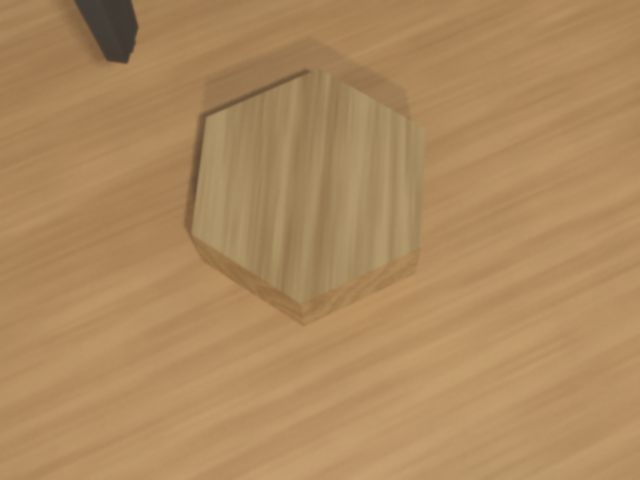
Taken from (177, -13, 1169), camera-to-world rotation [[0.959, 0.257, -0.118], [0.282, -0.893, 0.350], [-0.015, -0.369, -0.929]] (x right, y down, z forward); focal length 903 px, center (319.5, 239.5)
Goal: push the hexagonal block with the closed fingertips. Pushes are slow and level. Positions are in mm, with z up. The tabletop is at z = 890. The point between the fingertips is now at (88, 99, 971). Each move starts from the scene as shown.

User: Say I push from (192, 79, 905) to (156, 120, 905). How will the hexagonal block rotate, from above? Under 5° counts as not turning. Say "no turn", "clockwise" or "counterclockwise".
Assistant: counterclockwise

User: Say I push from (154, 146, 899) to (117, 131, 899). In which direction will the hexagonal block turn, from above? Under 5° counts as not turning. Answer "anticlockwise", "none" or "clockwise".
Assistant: anticlockwise

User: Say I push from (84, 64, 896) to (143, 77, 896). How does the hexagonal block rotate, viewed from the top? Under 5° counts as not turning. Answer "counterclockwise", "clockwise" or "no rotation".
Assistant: counterclockwise
